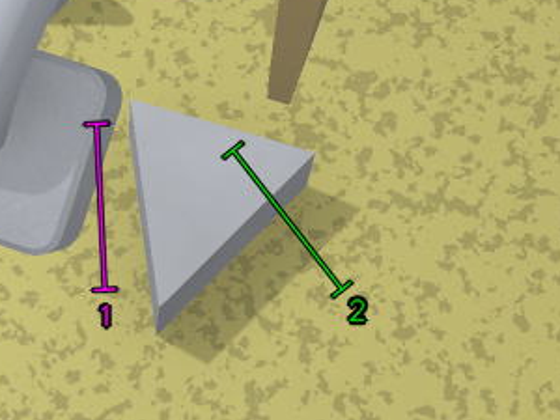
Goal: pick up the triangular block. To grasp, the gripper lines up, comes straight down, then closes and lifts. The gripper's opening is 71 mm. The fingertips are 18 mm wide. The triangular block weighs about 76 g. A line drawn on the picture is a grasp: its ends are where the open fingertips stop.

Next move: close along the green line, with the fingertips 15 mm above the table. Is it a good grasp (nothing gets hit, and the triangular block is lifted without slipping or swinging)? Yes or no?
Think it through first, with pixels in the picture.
Open fingertips: (233, 150) and (341, 289)
Way in: a finger hits the triangular block at (226, 127).
Answer: No
